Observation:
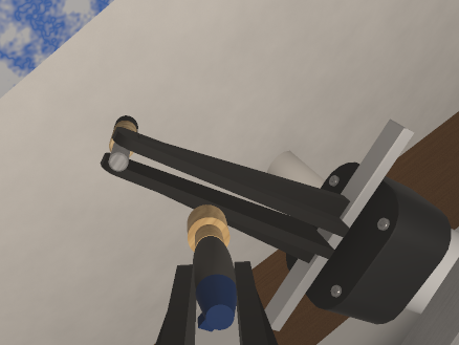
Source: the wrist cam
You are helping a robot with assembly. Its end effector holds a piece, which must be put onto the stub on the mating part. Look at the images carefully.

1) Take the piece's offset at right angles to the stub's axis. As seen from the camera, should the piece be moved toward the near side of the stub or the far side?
near

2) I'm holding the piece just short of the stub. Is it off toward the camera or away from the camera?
It's off away from the camera.

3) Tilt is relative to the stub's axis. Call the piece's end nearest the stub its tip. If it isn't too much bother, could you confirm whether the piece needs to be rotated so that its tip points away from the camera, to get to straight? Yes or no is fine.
No

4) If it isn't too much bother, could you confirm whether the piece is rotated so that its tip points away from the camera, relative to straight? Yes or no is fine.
Yes

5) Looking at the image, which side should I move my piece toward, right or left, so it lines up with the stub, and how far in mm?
Left, 27.2 mm

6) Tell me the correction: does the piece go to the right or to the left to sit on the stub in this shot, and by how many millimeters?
To the left, 27.2 millimeters

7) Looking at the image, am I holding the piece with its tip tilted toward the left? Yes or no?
No

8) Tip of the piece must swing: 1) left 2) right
1
